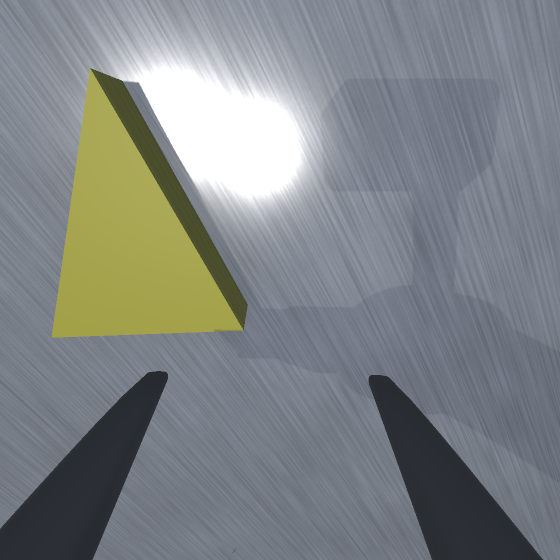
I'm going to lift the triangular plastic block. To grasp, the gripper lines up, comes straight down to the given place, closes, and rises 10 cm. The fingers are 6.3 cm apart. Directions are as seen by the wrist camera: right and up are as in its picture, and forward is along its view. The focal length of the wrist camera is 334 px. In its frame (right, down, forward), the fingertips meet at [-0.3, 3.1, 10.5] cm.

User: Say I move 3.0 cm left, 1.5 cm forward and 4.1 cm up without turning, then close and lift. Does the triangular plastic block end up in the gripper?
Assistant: No.
